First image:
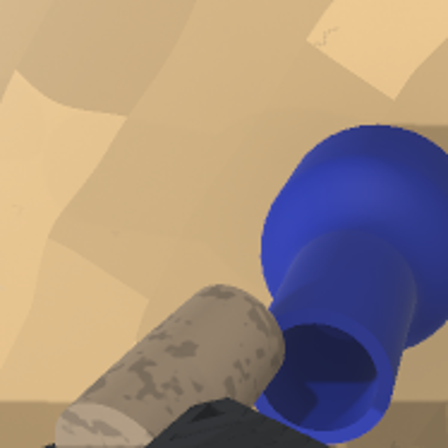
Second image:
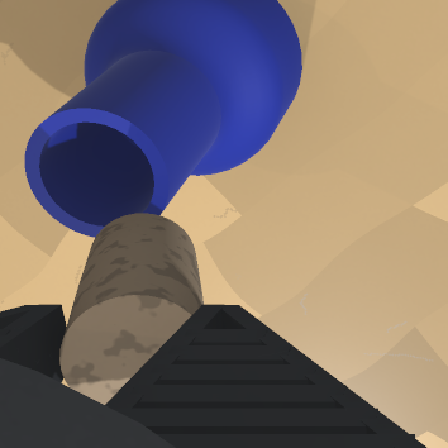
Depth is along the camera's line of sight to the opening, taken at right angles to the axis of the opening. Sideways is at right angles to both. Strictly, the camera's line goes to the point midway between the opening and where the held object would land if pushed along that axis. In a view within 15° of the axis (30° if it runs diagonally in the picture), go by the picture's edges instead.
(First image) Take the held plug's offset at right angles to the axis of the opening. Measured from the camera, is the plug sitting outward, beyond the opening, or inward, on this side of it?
Inward
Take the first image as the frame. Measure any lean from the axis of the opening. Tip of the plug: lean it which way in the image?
Left
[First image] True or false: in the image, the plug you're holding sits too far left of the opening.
True
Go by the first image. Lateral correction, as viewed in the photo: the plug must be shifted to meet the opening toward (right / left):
Right
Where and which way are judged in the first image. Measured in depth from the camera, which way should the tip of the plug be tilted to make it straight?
Away from the camera
